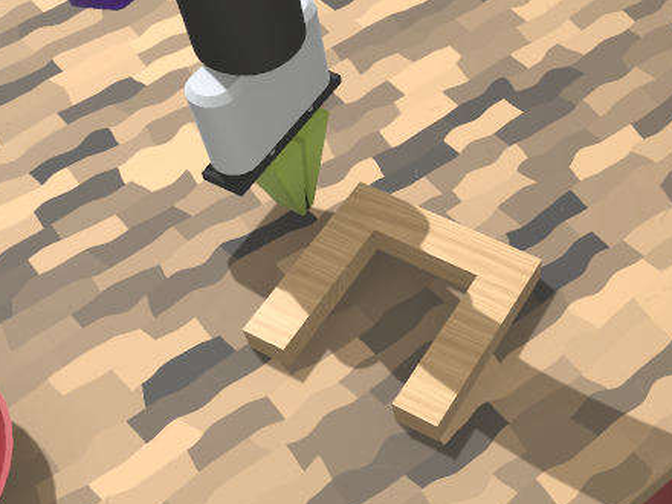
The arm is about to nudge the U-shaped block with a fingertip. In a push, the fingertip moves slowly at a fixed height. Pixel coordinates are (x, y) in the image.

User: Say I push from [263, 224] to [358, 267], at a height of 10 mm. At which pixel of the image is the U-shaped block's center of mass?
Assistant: [406, 289]

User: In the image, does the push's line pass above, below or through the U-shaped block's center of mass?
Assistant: Through it

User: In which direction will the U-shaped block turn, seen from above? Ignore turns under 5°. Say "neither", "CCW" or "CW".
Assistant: neither
